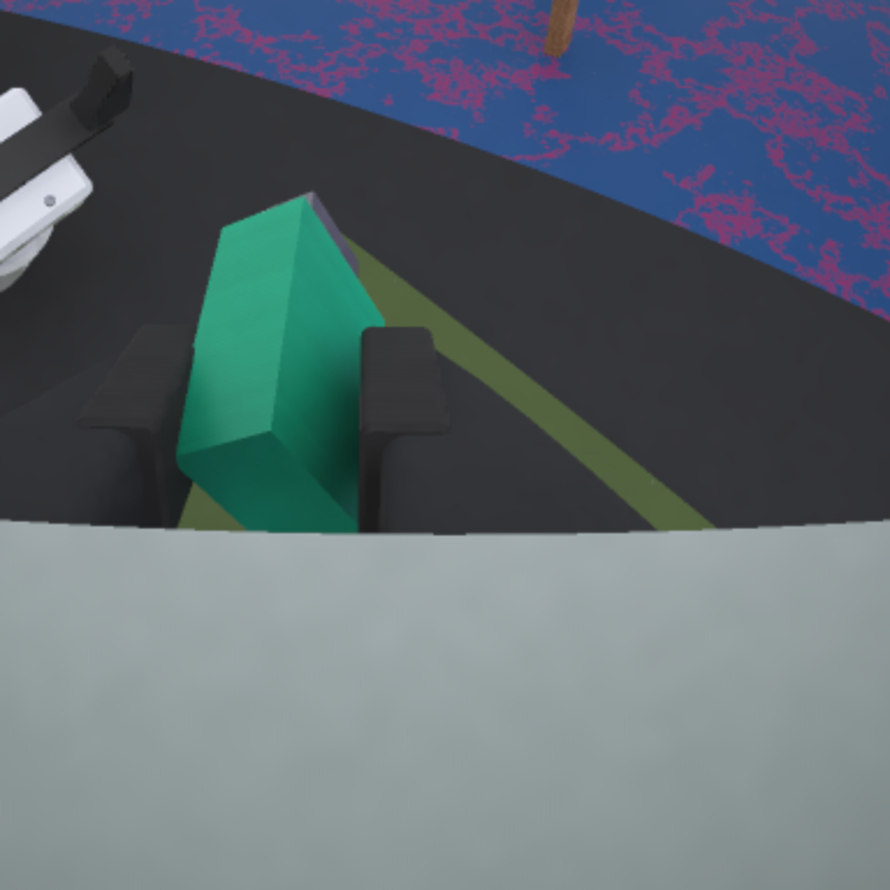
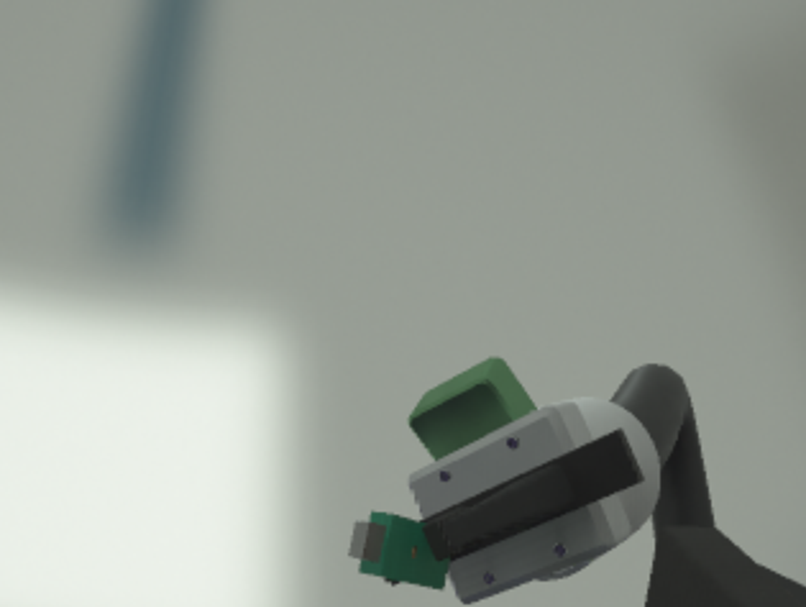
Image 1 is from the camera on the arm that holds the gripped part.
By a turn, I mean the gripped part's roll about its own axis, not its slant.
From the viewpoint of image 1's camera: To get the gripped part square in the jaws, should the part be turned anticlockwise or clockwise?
clockwise
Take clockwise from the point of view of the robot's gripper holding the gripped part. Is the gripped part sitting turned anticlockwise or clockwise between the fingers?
anticlockwise
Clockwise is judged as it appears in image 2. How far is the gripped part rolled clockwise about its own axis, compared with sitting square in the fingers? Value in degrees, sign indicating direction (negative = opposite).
26
